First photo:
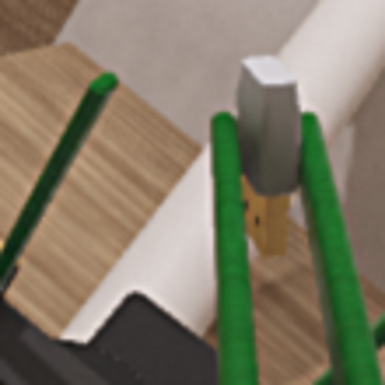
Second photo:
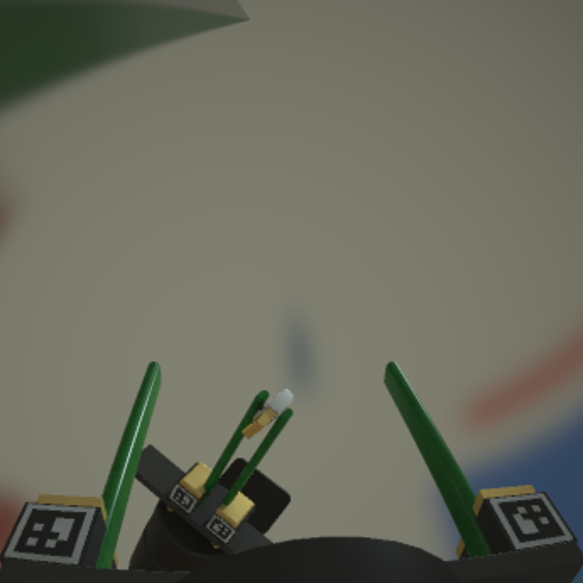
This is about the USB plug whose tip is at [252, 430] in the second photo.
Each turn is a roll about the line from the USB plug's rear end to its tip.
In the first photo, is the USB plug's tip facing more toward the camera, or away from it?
away
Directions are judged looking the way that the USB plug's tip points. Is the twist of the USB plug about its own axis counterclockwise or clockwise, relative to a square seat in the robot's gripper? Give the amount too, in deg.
counterclockwise, 16°
